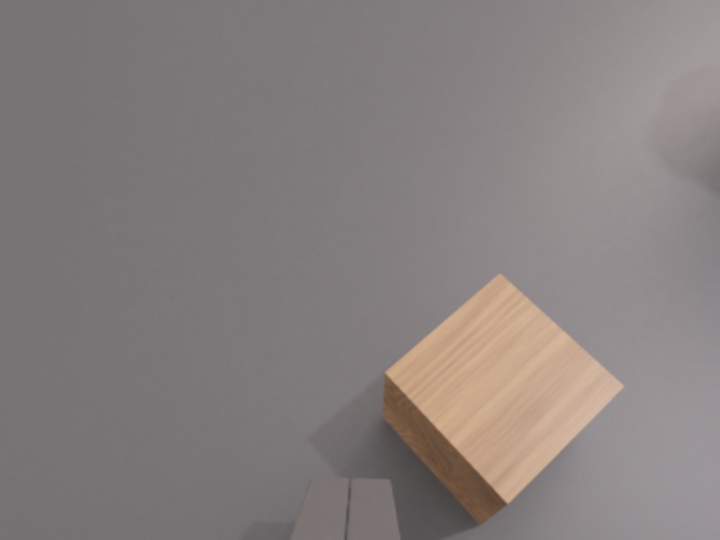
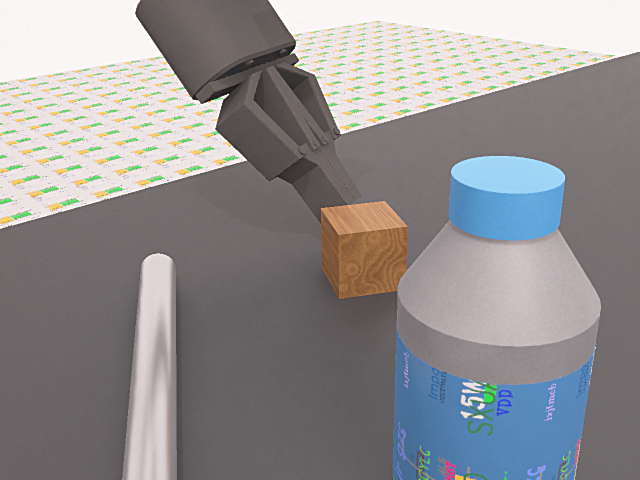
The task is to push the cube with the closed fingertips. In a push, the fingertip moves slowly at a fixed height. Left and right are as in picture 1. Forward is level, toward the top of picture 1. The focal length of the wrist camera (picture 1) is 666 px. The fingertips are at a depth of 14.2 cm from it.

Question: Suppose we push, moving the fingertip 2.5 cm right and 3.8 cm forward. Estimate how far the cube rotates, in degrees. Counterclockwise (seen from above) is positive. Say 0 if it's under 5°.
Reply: -28
